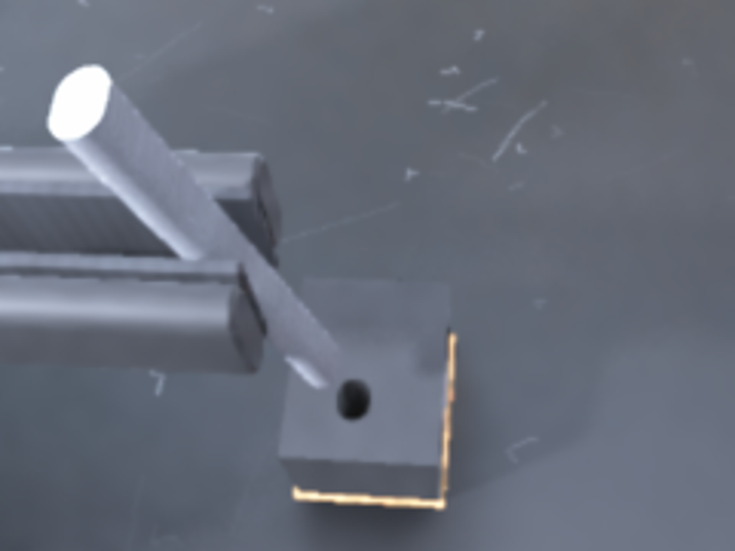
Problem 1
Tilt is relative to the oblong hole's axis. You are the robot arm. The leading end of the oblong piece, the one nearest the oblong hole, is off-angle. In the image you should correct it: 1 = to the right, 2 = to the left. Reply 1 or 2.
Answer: 2
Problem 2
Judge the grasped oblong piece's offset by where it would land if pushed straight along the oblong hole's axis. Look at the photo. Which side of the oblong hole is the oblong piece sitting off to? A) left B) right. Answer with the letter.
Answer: A
